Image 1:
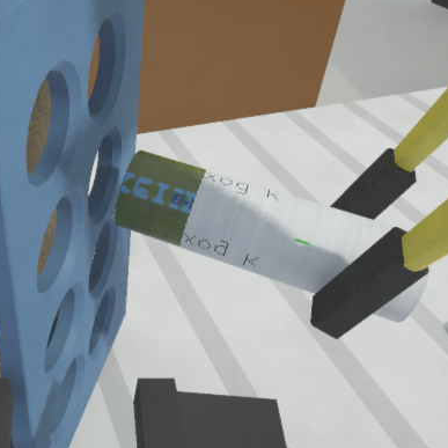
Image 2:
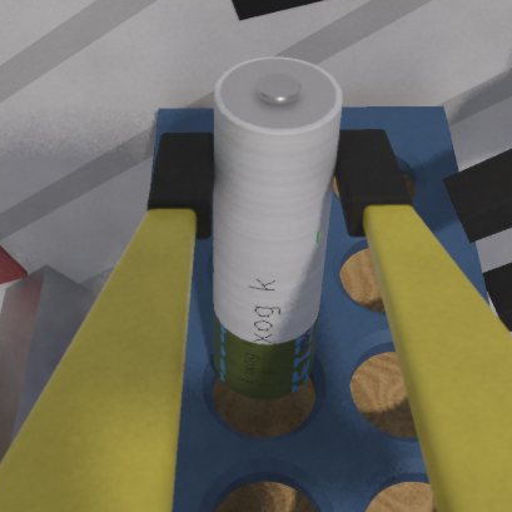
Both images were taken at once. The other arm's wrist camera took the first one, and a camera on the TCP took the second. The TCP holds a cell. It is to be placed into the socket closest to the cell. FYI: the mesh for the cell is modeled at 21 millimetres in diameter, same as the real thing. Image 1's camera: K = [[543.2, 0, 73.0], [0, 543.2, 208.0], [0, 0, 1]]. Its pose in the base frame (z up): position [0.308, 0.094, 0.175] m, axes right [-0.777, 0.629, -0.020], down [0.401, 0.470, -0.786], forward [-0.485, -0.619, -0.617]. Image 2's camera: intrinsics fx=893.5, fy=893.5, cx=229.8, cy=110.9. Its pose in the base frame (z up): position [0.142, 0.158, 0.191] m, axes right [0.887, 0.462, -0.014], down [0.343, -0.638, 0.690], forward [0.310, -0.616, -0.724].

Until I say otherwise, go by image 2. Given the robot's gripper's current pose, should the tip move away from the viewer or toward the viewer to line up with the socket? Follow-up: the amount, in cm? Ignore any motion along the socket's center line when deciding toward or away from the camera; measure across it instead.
toward, 0.23 cm
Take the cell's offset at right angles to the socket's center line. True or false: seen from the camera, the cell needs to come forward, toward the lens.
True
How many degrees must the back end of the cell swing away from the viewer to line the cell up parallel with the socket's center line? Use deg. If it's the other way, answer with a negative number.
-6
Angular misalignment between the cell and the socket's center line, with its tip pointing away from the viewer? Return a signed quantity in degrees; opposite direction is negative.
-6
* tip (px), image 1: (127, 187)
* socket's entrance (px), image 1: (105, 175)
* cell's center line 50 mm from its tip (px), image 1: (323, 250)
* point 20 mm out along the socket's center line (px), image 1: (180, 191)
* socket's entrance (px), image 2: (263, 382)
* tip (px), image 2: (263, 357)
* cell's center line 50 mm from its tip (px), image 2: (273, 182)
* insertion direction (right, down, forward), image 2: [0.02, 0.72, 0.69]
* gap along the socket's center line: 0.61 cm
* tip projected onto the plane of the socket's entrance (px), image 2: (263, 372)
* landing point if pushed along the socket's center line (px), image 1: (105, 182)
